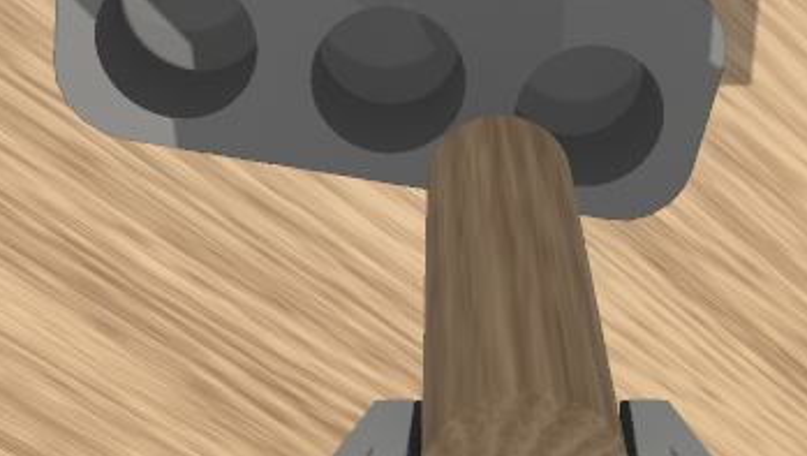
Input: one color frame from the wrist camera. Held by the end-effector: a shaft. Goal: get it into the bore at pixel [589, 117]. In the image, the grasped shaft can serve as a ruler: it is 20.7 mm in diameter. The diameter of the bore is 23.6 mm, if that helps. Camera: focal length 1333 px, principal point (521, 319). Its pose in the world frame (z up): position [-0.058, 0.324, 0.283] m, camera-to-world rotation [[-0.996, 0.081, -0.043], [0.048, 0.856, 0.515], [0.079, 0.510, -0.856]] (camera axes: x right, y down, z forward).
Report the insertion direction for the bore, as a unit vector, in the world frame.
[0.00, 0.00, -1.00]
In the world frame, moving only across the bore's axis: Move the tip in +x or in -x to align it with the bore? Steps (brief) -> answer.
Move right ≈ 15.3 mm, along [-0.98, -0.17, 0.00]
Move away from the camera ≈ 2.0 mm, along [-0.17, 0.98, 0.00]
x: 15.3 × -0.98 + 2.0 × -0.17 = -15.3 mm
Answer: -x
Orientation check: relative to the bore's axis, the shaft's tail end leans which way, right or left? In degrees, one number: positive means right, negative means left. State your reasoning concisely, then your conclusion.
Tip at (499, 183)
50 mm back along its center line: (516, 376)
If it were straight, that would be at (528, 373)
The difference has a component of 12.1 px left
At about 8.99 px/mm, that's 12.1 / 8.99 = 1.3 mm
Its tail end leans asin(1.3 / 50) = 1° that way, so its tip points right
Answer: -1
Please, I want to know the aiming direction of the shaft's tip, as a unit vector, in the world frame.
[-0.03, -0.01, -1.00]
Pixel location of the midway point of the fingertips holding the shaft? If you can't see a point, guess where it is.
(521, 426)
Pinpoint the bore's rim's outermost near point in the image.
(574, 47)
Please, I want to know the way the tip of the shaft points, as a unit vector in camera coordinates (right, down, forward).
[-0.05, -0.52, 0.85]
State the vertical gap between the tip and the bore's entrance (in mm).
19.6 mm
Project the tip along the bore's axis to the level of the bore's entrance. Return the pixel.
(491, 129)
